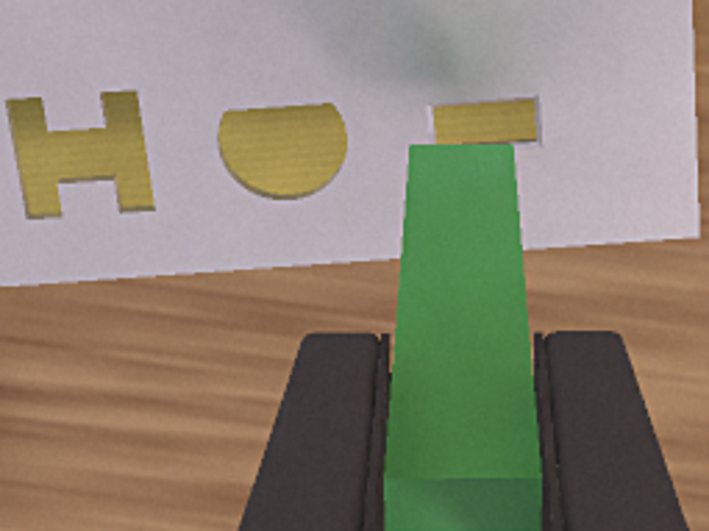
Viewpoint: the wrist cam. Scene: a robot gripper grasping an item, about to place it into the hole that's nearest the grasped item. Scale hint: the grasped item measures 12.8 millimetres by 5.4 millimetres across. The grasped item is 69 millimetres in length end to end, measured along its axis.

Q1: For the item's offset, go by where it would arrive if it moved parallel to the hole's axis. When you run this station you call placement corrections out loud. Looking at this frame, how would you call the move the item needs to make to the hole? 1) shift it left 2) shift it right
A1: 2
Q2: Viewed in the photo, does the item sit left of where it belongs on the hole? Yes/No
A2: Yes
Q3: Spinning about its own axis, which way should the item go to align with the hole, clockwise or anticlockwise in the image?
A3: It should go anticlockwise.
